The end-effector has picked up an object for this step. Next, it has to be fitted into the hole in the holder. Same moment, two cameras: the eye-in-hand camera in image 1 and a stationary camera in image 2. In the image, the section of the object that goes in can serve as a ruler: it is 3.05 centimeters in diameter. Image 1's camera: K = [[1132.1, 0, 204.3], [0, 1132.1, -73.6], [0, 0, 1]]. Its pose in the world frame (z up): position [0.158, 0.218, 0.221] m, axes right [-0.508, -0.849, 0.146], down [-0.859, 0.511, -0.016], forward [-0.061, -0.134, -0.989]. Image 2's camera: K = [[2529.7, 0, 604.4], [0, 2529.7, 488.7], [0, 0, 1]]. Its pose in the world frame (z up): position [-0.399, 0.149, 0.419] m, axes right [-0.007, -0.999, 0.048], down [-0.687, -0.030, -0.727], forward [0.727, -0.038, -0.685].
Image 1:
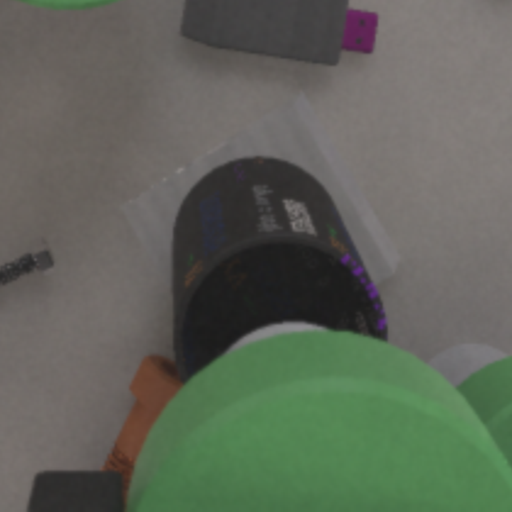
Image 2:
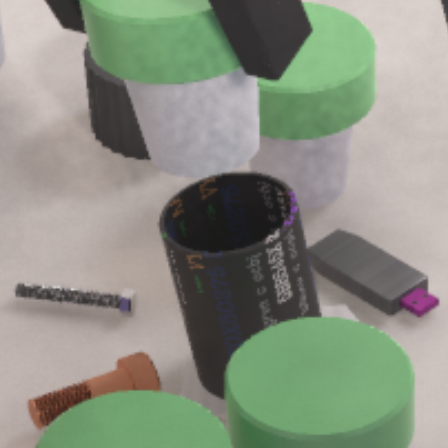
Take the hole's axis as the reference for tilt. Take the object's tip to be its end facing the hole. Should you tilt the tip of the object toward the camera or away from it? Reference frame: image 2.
away
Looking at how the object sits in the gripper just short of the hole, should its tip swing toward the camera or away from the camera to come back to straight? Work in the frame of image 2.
Its tip should swing 4.0° away from the camera.
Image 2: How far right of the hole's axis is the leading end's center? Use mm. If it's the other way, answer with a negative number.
-2
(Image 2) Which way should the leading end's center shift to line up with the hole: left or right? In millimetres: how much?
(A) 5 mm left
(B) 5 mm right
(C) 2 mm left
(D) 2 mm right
D
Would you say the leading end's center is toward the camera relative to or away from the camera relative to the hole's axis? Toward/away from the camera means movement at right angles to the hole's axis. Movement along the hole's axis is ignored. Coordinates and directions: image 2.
Toward
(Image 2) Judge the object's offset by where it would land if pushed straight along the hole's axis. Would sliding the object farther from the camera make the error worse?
No
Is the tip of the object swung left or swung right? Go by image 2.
It's swung left.
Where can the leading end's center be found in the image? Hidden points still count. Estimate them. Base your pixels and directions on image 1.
x=293, y=417
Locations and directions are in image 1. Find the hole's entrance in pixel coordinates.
x=280, y=340
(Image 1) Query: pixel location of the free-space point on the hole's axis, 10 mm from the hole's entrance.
x=287, y=368
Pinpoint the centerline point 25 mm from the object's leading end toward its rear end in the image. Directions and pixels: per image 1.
x=313, y=505
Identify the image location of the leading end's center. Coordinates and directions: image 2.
x=205, y=148
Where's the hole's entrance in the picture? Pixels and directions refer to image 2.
x=227, y=212
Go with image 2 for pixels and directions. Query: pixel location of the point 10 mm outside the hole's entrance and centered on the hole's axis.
x=219, y=178
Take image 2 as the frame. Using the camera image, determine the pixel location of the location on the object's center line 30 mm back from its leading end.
x=184, y=33
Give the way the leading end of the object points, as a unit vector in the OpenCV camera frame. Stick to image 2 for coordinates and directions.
[0.06, 0.78, 0.63]
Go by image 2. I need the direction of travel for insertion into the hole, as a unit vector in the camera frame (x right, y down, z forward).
[0.09, 0.72, 0.68]
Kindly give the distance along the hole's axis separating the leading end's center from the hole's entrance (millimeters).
20 mm
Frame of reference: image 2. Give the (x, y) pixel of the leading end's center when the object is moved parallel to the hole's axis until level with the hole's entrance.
x=221, y=217
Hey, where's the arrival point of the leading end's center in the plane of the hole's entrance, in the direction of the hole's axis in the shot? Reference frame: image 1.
x=279, y=353
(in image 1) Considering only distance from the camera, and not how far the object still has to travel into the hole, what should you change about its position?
Move it closer to the camera
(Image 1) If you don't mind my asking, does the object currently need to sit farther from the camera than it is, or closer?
closer
